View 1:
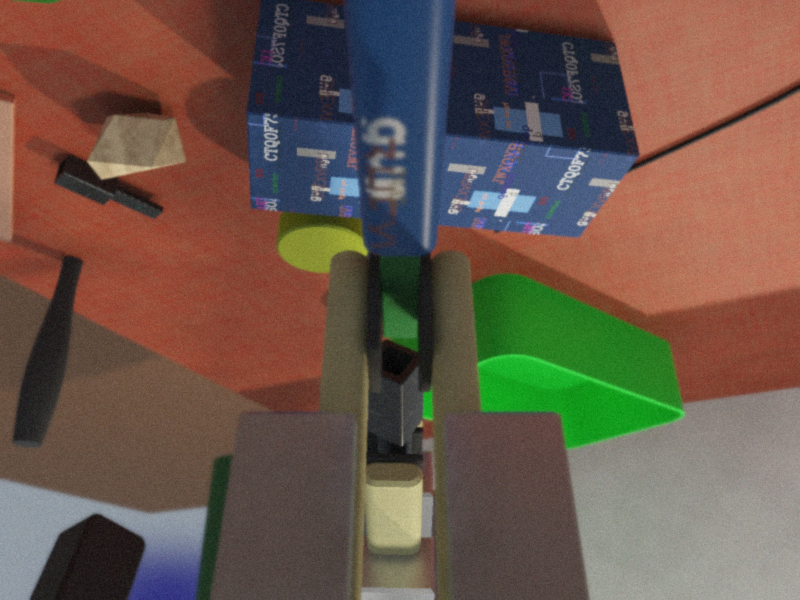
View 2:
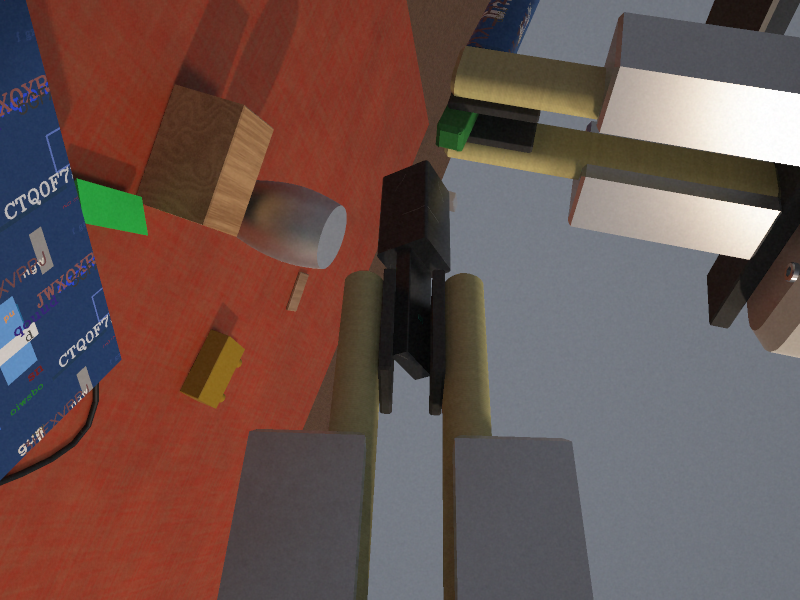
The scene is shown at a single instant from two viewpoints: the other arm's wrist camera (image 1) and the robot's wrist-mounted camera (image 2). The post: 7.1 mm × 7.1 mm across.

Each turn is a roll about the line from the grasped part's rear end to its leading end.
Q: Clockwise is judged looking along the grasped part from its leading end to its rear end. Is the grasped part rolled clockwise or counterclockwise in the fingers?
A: clockwise

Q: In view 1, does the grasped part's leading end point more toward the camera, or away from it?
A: toward

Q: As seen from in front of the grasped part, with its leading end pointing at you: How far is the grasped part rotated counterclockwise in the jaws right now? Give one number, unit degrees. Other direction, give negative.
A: -29.1
